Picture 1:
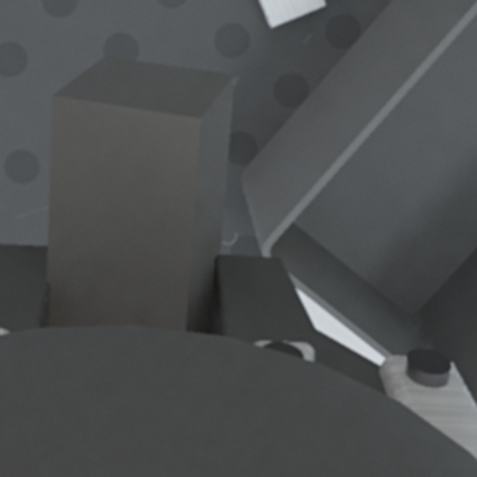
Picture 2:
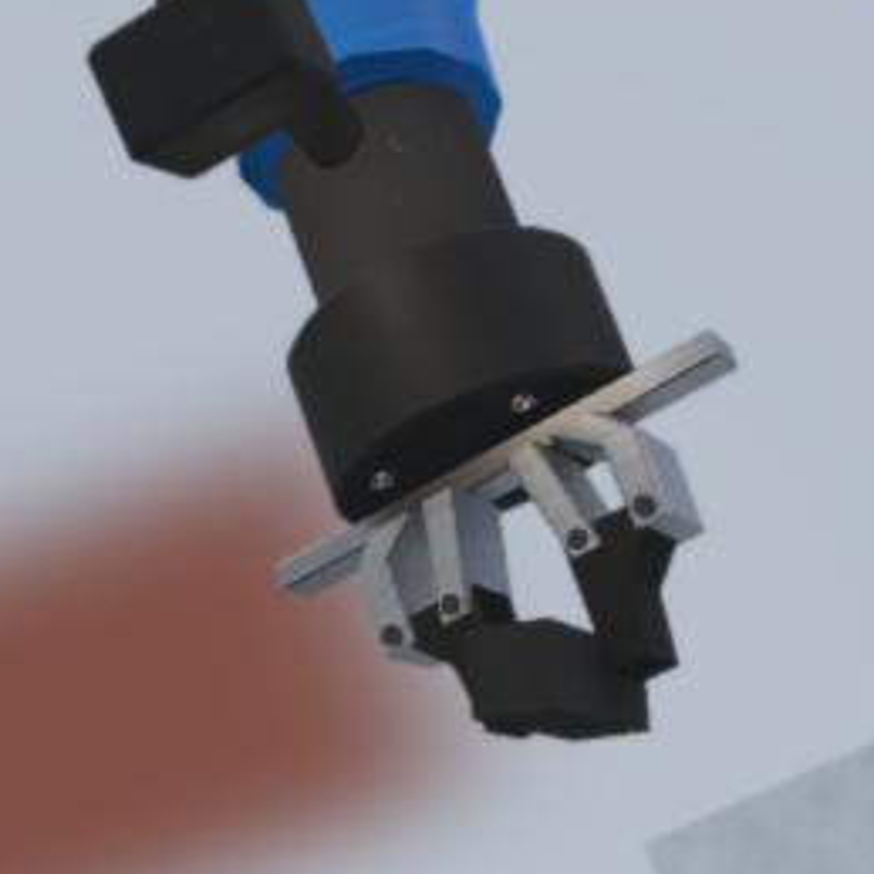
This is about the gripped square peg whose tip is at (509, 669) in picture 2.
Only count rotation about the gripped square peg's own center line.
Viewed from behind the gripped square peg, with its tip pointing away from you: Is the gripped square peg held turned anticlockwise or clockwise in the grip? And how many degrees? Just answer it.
Anticlockwise, 17°

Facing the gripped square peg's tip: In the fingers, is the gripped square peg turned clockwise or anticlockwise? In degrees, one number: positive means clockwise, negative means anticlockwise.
17

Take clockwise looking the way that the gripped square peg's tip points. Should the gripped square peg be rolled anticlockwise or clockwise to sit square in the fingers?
Clockwise

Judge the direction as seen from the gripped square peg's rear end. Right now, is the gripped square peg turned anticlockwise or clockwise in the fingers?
Anticlockwise
